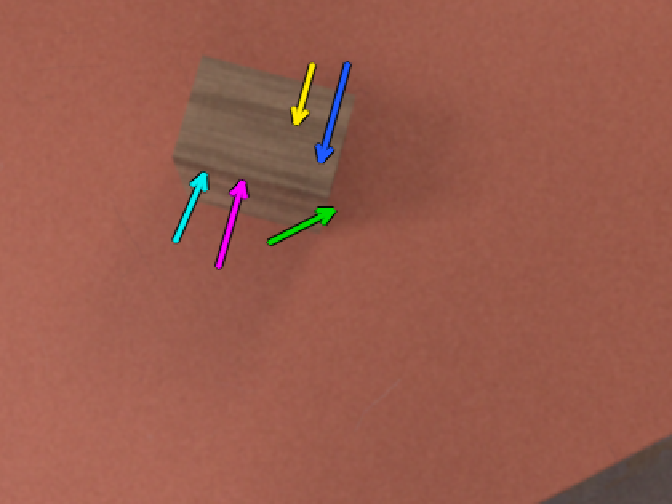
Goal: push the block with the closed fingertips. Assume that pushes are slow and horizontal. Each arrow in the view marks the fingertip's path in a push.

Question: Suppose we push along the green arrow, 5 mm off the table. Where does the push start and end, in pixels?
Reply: From (269, 242) to (332, 210)

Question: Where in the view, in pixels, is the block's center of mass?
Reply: (265, 151)

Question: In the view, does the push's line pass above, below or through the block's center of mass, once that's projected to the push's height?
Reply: Below it

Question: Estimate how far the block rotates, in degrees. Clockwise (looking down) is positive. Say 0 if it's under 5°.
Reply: -23
